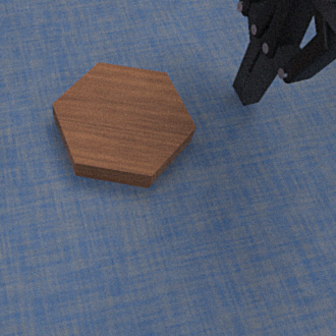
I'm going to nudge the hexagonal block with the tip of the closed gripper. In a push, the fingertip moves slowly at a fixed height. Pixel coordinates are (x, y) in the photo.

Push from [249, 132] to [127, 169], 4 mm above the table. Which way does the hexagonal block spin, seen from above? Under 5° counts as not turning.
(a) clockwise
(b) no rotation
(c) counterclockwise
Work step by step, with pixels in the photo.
In the photo, it goes mostly left.
The center of mass is at [122, 122].
The push's line passes below the center of mass.
Pushing left, below the center of mass, turns it clockwise.
Answer: a
